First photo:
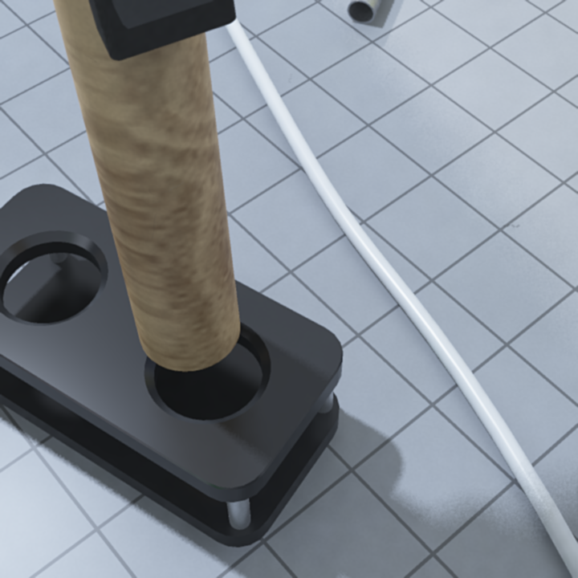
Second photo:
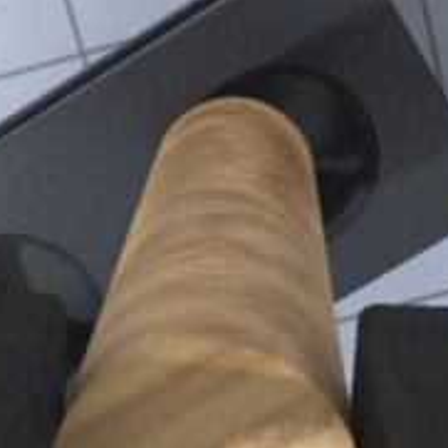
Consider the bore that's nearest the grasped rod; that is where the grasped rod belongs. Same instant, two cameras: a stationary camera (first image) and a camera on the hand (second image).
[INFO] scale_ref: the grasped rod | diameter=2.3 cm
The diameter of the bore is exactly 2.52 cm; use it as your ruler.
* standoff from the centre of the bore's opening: 7 mm
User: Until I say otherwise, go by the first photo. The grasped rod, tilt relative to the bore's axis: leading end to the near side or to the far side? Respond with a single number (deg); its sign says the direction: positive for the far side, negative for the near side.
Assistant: -3.0
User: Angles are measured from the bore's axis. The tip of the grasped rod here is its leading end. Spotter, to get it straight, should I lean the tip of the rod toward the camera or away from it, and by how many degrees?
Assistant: Away from the camera, 3.0°
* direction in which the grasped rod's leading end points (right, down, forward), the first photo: [0.03, 0.62, 0.78]
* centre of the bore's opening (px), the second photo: (281, 161)
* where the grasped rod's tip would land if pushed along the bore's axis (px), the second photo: (232, 167)
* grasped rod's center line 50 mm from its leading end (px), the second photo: (224, 274)
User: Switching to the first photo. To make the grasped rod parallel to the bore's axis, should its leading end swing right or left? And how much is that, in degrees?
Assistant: left, 0.9°
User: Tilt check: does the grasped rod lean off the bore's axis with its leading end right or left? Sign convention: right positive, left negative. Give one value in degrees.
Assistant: 0.9
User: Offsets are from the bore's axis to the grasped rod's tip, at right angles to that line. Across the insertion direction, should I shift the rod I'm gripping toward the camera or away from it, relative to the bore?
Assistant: I should shift it toward the camera.
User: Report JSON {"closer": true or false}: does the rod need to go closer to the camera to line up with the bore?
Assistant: {"closer": true}
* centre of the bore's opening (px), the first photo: (207, 367)
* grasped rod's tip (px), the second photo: (233, 177)
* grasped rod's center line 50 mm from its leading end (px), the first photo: (160, 172)
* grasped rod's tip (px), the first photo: (189, 329)
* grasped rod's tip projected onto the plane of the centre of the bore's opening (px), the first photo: (192, 344)
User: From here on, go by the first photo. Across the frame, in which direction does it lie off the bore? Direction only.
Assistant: left
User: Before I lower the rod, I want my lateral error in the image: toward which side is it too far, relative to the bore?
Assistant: The left.
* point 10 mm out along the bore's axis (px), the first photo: (204, 344)
